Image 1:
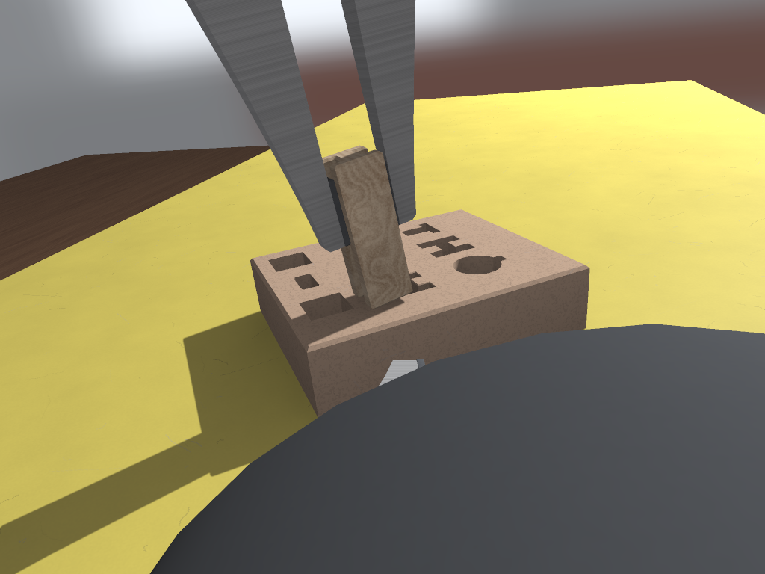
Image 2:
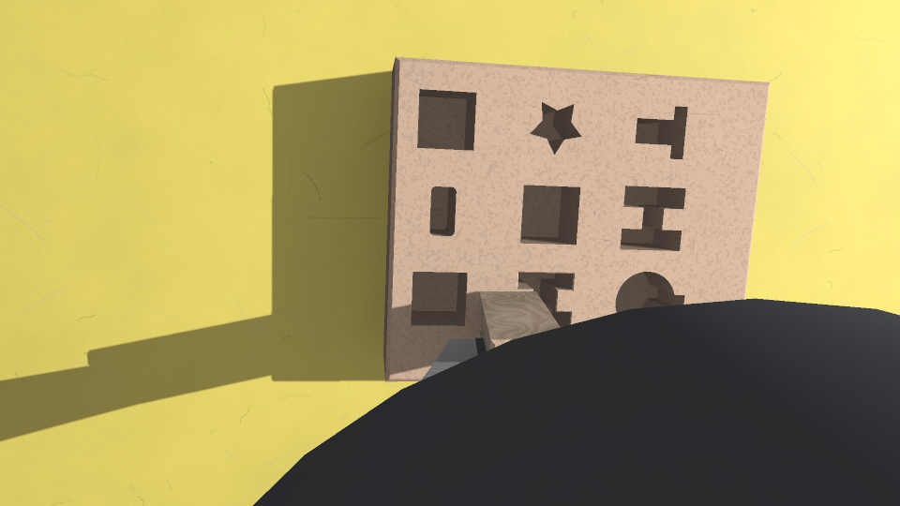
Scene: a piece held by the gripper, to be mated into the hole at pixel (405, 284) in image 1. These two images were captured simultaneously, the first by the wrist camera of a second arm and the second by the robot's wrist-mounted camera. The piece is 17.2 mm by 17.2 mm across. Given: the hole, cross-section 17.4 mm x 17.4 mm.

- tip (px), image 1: x=382, y=294
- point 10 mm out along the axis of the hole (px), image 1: x=403, y=260
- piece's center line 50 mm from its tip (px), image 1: x=351, y=166
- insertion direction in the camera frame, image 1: [0.10, 0.91, 0.41]
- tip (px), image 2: x=507, y=318
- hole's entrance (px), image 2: x=544, y=300
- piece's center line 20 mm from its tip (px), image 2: x=513, y=336
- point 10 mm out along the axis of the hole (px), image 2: x=554, y=308
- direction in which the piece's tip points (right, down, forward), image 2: [0.00, -0.14, 0.99]
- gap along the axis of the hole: 1.2 mm
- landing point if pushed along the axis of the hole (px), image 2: x=506, y=317
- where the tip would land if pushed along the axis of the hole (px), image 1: x=383, y=296

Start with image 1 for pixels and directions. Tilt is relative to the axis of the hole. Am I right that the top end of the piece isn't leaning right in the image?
Yes

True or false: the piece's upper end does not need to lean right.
false

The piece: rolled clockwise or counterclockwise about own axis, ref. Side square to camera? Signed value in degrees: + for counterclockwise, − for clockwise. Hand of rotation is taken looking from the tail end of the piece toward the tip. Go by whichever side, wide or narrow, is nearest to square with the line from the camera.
20

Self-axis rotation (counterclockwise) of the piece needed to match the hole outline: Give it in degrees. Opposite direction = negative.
-3

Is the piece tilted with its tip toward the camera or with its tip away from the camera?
It's tilted 3° with its tip away from the camera.

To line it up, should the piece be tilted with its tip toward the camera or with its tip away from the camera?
Tilt it 3° with its tip toward the camera.

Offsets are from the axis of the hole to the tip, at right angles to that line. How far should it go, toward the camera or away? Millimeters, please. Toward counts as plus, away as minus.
-9.5 mm

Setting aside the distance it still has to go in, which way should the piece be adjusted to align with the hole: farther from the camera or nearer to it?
Farther

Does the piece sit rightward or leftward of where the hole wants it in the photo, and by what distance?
Leftward, 8.9 mm

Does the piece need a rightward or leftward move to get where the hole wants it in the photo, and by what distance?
Rightward, 8.9 mm
